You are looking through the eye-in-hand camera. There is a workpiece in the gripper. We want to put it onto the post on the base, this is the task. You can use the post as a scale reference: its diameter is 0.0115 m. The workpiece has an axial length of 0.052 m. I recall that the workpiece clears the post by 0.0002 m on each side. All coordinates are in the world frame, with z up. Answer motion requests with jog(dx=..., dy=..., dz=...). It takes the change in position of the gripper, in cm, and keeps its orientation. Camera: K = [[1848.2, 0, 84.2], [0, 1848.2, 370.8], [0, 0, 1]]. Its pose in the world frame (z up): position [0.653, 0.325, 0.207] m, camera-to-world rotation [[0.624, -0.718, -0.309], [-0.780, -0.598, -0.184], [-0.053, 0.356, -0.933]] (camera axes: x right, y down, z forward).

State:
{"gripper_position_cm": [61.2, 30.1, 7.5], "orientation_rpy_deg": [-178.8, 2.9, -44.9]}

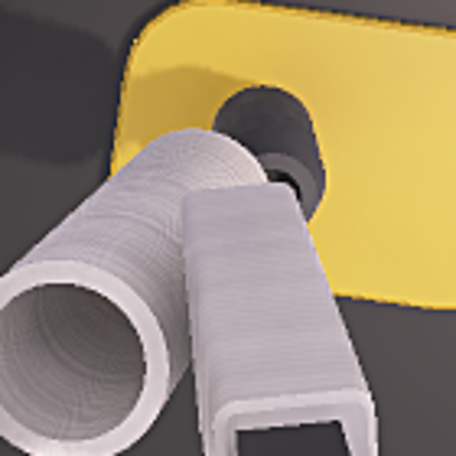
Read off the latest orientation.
[-178.8, 2.9, -44.9]
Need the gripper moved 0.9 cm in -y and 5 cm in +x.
jog(dx=5.0, dy=-0.9, dz=0.0)
